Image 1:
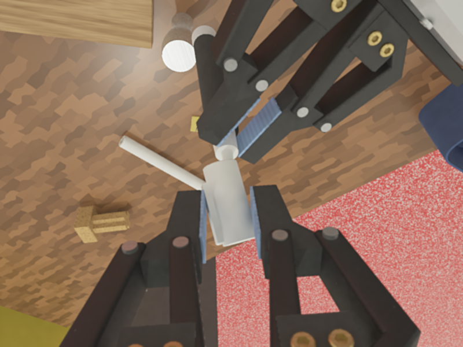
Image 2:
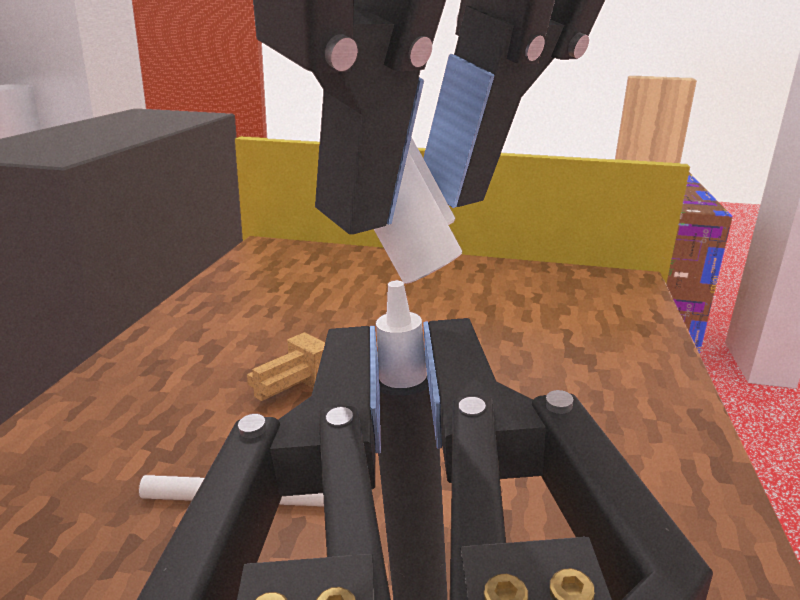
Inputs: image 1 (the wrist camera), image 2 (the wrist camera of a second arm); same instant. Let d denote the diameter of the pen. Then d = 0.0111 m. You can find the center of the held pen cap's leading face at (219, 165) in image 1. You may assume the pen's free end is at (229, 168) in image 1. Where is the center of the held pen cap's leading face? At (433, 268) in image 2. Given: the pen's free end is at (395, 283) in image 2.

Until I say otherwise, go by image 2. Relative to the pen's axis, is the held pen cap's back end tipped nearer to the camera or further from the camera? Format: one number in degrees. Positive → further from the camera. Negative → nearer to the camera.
+17
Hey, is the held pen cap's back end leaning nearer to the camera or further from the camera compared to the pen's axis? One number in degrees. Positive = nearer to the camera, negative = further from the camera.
-17
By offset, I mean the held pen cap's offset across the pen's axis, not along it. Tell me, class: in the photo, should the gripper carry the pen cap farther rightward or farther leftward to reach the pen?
It should carry it farther leftward.
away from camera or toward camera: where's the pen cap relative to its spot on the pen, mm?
toward camera, 2.2 mm
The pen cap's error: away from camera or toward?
Toward the camera.
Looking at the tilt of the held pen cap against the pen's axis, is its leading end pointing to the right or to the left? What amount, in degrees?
right, 25°
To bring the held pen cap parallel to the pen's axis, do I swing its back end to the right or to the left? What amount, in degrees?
right, 25°
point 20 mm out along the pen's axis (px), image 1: (237, 206)
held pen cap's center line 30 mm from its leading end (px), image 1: (240, 239)
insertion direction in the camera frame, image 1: [-0.14, -0.73, 0.67]
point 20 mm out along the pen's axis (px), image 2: (388, 192)
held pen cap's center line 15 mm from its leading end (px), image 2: (398, 204)
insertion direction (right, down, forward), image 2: [0.07, 0.90, 0.43]
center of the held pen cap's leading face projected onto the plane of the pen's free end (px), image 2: (434, 285)
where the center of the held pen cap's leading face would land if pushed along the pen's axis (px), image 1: (218, 158)
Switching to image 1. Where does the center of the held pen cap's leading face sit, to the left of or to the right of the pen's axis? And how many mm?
left, 3.8 mm
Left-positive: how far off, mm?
3.8 mm
